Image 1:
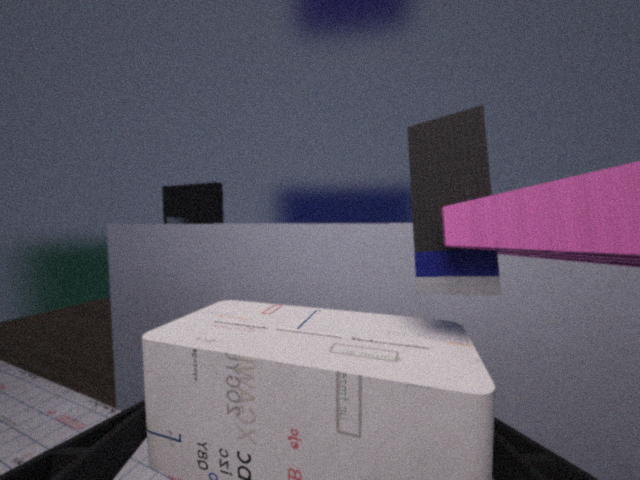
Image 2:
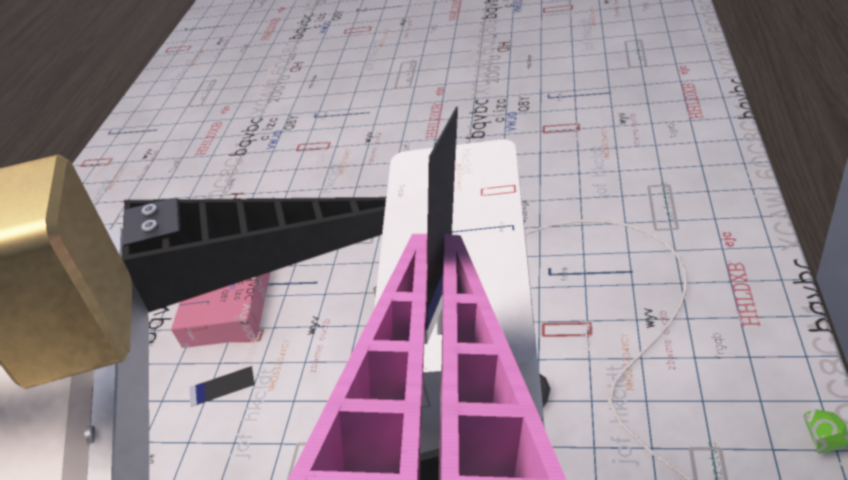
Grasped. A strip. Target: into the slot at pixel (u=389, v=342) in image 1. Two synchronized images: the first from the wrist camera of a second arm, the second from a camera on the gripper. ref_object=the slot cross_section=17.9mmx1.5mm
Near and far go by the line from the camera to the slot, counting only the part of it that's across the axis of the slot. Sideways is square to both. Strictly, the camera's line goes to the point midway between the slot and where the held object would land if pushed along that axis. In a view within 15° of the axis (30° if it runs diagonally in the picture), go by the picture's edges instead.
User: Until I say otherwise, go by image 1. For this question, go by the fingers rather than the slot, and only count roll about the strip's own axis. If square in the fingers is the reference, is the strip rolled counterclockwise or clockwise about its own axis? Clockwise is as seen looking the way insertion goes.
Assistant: Clockwise
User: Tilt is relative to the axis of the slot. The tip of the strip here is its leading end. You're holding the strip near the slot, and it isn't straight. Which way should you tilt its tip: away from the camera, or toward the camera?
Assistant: away
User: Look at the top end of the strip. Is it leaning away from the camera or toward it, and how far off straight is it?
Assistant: Away from the camera, 10 degrees
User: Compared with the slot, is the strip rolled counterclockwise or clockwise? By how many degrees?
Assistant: Clockwise, 15°
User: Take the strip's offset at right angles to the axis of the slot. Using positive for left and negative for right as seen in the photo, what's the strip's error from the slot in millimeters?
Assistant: -14.4 mm
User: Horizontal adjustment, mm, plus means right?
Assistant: -14.4 mm
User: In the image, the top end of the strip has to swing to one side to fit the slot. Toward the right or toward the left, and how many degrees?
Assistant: Toward the right, 4°
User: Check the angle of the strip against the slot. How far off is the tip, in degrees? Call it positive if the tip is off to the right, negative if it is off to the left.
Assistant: +4°
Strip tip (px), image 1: (456, 294)
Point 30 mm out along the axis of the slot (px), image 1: (390, 217)
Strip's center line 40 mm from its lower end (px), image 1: (443, 128)
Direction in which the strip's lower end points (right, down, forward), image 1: [0.01, 0.99, -0.13]
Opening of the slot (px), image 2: (441, 304)
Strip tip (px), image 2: (437, 314)
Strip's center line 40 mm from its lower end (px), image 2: (443, 145)
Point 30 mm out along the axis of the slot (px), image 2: (418, 203)
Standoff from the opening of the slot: 12.4 mm
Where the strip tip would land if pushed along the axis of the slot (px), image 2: (446, 353)
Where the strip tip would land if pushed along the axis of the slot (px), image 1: (454, 348)
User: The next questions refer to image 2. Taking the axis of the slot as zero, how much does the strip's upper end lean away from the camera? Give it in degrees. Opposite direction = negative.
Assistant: 2
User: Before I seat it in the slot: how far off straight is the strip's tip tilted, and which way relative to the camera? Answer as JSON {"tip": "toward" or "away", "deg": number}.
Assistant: {"tip": "toward", "deg": 2}
